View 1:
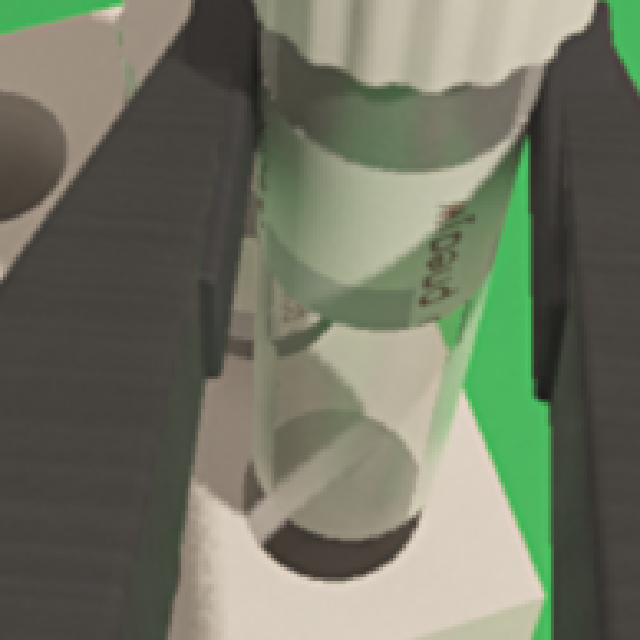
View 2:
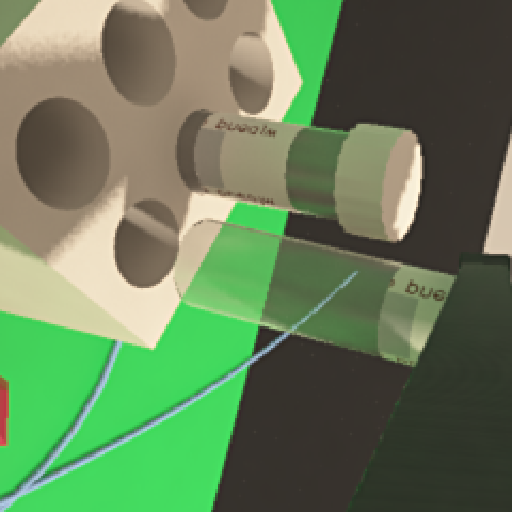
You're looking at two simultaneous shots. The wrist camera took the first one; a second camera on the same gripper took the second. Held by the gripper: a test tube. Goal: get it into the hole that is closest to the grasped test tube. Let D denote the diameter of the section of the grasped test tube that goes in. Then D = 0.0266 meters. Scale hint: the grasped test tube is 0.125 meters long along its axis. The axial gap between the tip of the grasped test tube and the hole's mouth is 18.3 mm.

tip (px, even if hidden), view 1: (347, 449)
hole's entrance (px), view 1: (333, 493)
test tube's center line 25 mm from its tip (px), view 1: (358, 371)
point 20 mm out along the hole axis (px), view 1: (334, 438)
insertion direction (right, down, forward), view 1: [-0.01, 0.56, 0.83]
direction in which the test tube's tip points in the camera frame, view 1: [-0.05, 0.56, 0.83]
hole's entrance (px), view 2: (148, 244)
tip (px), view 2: (201, 262)
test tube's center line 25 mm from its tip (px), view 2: (277, 281)
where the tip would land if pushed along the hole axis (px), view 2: (149, 251)
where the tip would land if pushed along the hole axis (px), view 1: (345, 499)

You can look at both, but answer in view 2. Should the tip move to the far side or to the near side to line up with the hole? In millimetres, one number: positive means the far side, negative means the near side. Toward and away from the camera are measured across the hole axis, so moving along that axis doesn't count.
-0.6

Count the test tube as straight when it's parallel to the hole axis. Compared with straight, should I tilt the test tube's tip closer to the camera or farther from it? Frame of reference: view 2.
Farther from the camera.

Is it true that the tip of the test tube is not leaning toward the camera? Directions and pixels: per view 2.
No

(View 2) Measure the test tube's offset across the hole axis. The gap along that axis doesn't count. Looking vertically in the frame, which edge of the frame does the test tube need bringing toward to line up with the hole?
The top edge

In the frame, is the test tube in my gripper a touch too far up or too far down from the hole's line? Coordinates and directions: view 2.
down

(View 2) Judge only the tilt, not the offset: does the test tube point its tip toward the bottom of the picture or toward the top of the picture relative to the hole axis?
up

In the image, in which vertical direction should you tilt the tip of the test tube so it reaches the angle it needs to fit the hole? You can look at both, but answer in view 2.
Down
